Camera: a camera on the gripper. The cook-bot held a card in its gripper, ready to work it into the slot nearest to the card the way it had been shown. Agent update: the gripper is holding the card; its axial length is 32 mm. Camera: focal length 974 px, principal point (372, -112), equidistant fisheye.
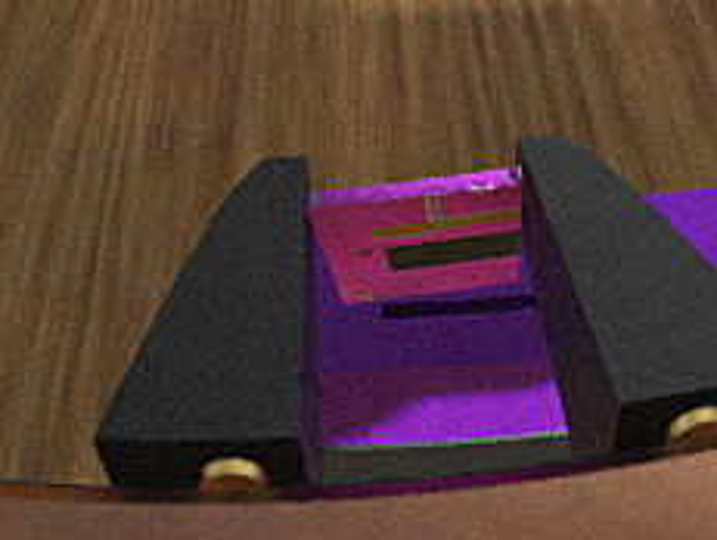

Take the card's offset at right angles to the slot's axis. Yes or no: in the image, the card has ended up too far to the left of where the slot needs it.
Yes
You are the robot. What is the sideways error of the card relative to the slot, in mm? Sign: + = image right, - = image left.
-5 mm
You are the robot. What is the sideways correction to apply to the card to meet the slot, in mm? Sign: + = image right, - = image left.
+5 mm
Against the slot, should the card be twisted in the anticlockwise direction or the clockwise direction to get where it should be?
clockwise
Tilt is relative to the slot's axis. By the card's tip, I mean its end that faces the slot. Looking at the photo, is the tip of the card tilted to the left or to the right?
To the right.
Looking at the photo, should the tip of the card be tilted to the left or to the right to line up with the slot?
To the left.
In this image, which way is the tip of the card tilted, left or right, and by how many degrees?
Right, 2.5 degrees
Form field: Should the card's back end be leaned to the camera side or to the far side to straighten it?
The back end should be leaned 11.9° to the far side.
